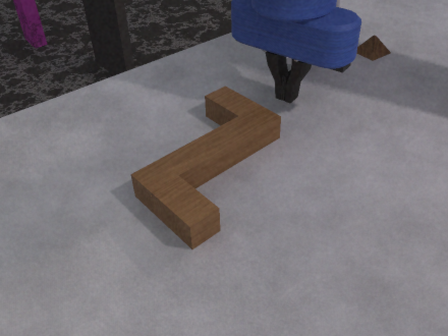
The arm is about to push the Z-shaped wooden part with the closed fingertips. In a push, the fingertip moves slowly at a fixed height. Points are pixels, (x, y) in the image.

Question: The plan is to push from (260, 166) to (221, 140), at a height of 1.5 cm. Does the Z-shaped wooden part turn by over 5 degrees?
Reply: Yes
